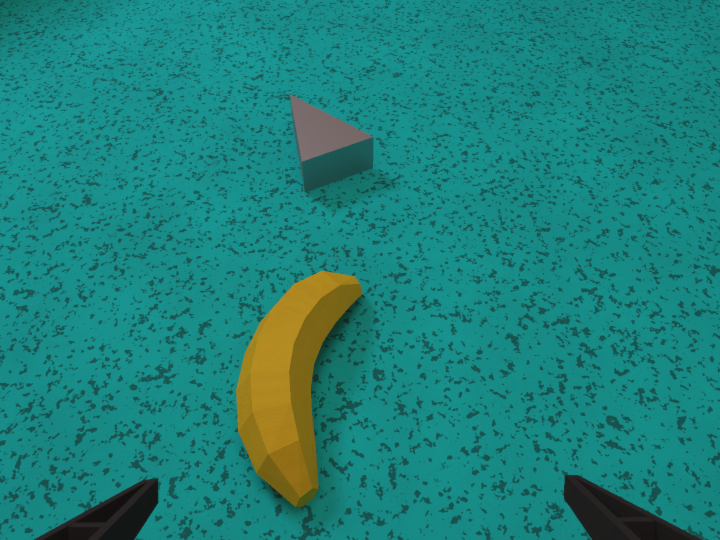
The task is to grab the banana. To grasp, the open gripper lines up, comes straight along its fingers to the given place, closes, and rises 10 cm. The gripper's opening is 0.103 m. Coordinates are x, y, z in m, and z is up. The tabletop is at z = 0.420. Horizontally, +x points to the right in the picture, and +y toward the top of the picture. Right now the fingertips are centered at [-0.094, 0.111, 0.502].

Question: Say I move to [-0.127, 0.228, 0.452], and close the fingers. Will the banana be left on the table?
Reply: Yes.

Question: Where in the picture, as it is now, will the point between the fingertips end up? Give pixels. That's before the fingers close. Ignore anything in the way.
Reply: [288, 273]

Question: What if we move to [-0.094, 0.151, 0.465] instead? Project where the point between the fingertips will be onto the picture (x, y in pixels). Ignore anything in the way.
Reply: [361, 414]

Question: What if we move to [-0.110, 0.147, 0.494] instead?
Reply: [309, 380]

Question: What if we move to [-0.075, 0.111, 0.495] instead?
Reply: [434, 499]

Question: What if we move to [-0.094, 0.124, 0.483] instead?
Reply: [361, 470]

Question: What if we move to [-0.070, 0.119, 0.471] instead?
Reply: [441, 503]

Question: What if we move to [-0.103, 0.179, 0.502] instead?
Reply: [334, 283]
